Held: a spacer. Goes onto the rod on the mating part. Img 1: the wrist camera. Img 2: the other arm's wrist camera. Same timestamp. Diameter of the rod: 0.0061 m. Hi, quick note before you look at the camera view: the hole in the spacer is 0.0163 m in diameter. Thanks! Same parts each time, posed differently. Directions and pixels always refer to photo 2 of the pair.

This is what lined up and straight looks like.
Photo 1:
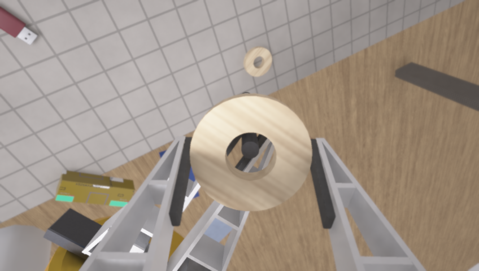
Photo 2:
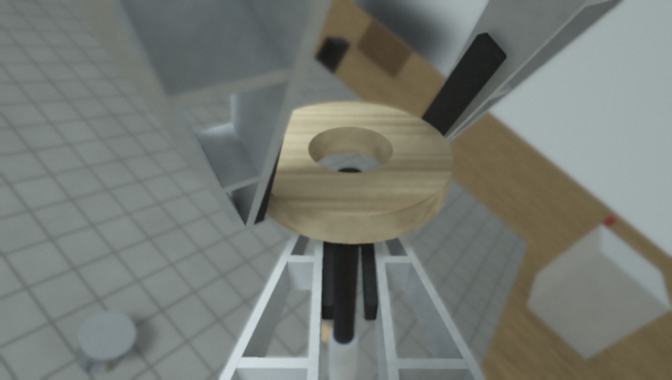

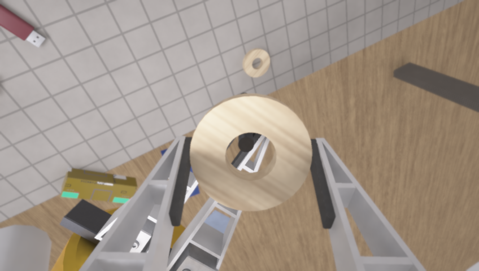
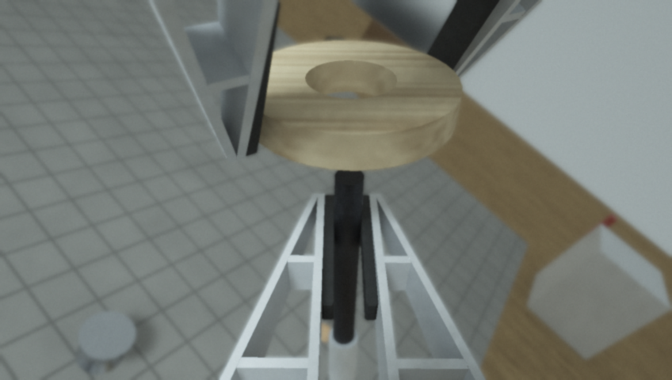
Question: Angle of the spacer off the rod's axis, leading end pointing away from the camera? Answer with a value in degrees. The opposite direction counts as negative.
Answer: 0
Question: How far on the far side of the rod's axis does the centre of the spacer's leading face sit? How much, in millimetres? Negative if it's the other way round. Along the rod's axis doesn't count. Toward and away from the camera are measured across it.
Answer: 2.6

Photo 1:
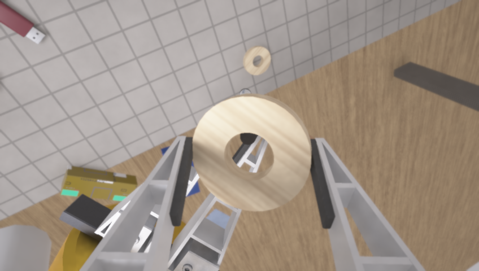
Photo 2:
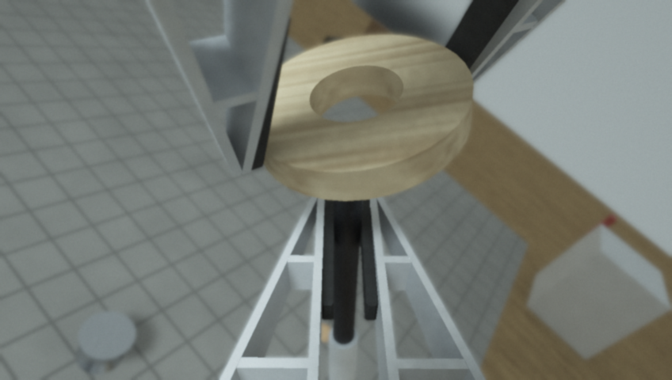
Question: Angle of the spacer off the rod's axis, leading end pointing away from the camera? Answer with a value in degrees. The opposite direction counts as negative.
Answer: 9

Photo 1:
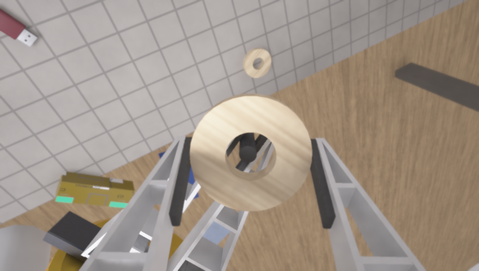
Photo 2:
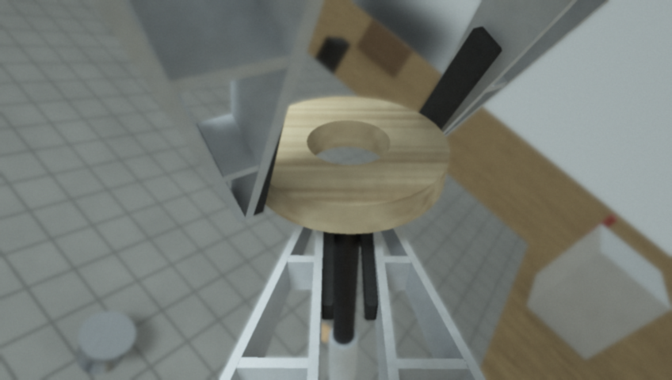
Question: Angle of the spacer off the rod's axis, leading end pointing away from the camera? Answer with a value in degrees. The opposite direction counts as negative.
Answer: 0
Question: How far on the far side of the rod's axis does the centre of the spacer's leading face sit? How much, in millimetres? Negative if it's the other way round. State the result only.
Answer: 1.9

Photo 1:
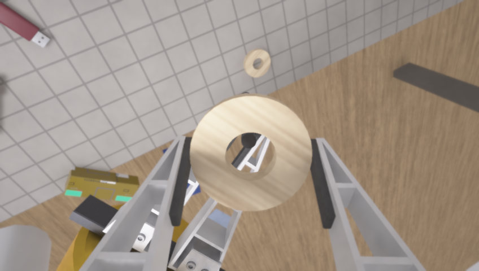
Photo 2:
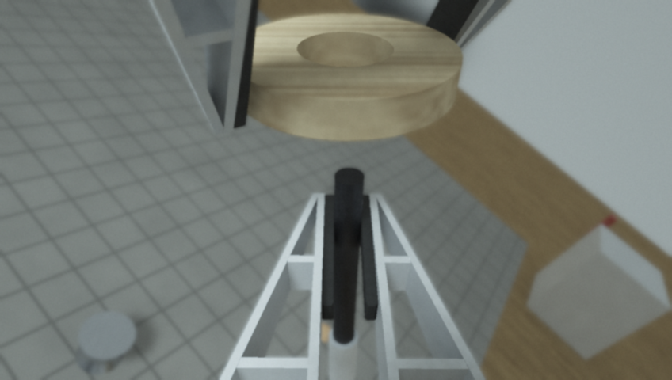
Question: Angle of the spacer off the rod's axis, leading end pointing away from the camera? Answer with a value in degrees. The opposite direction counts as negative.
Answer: 0
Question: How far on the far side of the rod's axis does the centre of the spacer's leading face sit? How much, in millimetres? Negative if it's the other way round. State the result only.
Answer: 2.2

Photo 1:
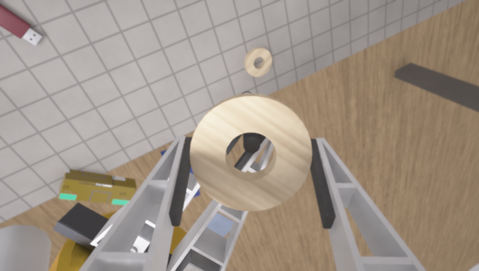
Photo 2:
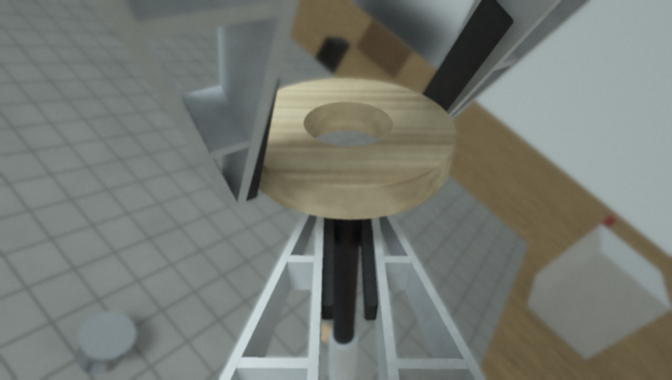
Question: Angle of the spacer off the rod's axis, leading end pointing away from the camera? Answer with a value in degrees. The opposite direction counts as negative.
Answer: 0
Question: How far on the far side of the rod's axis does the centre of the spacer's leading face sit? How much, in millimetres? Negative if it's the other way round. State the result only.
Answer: -0.3
